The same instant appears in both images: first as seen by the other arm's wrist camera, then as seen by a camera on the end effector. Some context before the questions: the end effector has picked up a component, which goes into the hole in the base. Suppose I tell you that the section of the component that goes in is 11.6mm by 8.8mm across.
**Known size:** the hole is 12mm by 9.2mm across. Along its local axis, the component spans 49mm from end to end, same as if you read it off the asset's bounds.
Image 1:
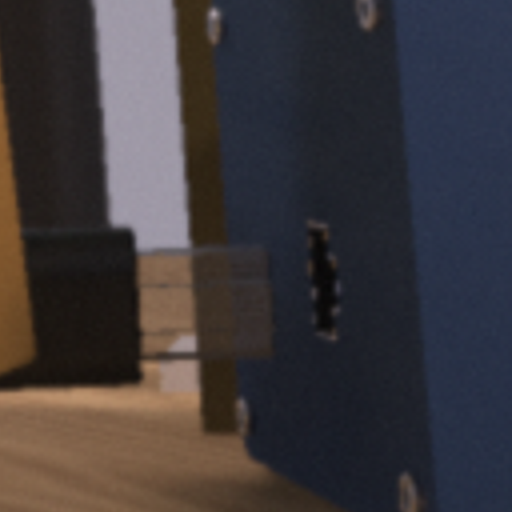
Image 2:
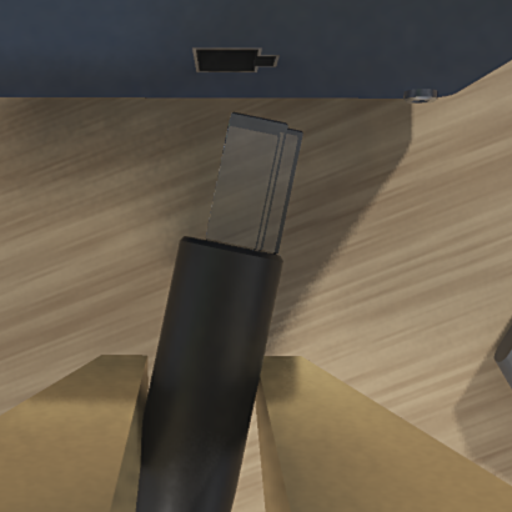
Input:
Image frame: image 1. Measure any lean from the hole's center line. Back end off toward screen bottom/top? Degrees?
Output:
Toward screen top, 2°
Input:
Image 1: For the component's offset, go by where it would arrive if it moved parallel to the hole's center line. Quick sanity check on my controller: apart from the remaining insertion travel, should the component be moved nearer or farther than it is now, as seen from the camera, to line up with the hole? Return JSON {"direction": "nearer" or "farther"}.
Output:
{"direction": "farther"}
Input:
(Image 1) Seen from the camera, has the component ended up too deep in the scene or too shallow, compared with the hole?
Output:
Too shallow
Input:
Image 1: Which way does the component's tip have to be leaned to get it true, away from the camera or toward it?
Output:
Away
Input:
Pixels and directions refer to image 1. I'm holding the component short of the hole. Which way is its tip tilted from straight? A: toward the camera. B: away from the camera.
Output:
A
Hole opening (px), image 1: (321, 280)
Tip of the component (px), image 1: (269, 299)
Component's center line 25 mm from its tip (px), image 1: (51, 308)
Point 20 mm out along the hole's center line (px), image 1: (154, 291)
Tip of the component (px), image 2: (256, 124)
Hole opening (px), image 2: (226, 60)
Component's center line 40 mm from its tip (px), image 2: (189, 447)
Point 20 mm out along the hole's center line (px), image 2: (225, 227)
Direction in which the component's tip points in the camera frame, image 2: [0.20, -0.98, 0.01]
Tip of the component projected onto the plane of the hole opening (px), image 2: (257, 63)
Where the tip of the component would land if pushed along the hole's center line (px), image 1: (332, 295)
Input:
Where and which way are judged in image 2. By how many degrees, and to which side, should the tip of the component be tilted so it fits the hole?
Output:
11° to the left
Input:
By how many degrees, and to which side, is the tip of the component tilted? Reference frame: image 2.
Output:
11° to the right
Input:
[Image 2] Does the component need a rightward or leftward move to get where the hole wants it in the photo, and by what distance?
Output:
Leftward, 3.6 mm
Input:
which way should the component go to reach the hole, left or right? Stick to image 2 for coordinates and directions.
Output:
left
